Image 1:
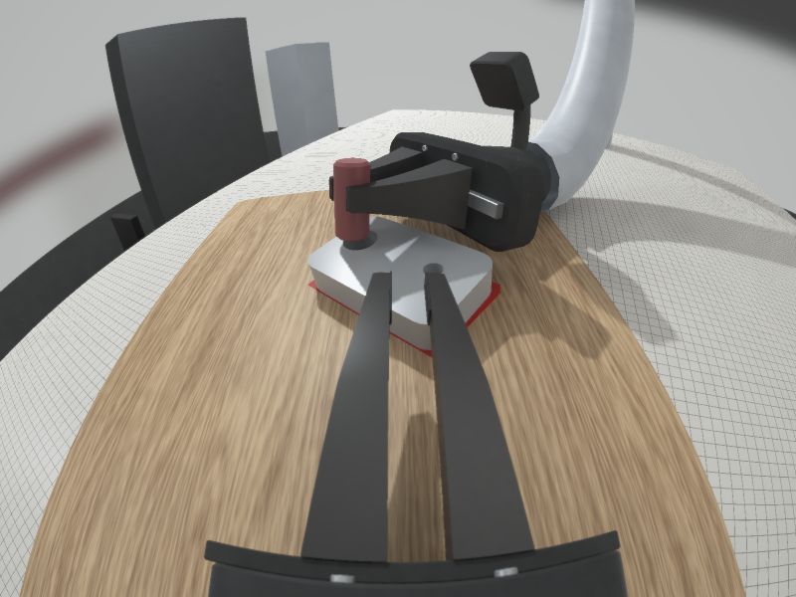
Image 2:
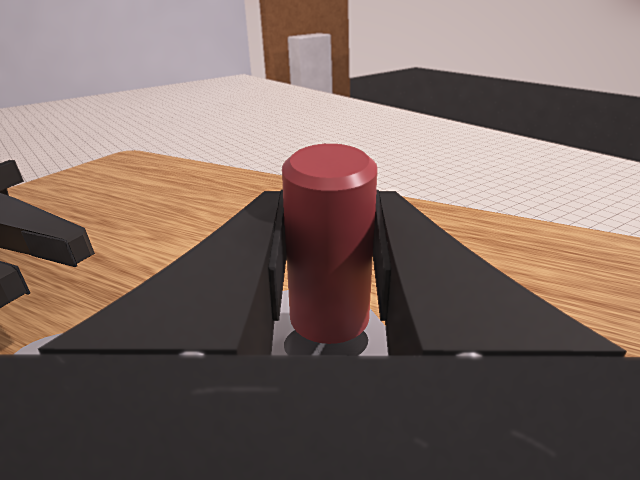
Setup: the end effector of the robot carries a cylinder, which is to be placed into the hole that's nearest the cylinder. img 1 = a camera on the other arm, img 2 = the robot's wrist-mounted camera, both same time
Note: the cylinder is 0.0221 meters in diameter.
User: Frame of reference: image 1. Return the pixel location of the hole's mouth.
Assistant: (360, 239)
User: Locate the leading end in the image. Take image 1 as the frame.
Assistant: (352, 236)
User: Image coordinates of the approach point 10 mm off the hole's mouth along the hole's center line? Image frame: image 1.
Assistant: (357, 226)
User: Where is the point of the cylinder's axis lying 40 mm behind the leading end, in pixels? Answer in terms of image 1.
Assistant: (351, 175)
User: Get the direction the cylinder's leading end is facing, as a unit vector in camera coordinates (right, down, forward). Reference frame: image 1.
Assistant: [-0.04, 0.84, 0.54]
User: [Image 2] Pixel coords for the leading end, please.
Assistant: (329, 320)
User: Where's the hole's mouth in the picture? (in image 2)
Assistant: (325, 341)
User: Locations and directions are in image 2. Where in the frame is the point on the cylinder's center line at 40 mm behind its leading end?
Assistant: (329, 195)
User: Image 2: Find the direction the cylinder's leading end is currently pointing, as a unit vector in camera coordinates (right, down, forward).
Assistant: [0.01, 0.83, 0.55]
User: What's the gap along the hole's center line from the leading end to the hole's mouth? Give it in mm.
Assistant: 4.1 mm
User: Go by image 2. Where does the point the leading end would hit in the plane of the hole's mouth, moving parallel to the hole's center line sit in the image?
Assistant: (330, 333)
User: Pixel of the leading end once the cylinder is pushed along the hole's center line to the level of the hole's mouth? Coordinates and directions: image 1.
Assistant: (353, 241)
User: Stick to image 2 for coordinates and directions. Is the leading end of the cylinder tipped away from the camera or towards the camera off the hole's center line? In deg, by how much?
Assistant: away, 14.1°
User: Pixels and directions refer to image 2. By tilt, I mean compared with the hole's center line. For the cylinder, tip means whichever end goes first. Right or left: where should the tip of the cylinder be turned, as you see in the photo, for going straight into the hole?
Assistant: right
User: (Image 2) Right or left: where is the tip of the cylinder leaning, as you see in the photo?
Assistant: left
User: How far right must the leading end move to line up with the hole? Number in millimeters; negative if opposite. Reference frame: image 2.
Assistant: -1.5
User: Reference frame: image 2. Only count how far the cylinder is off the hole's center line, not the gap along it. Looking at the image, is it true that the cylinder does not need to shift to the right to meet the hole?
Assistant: Yes
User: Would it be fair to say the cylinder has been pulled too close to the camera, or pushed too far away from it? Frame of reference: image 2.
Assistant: pushed
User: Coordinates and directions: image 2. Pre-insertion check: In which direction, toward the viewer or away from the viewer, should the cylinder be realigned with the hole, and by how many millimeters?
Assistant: Toward the viewer, 4.2 mm
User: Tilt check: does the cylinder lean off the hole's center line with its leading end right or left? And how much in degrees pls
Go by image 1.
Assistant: left, 11.9°
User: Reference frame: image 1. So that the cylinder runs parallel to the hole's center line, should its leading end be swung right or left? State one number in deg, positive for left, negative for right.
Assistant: -11.9
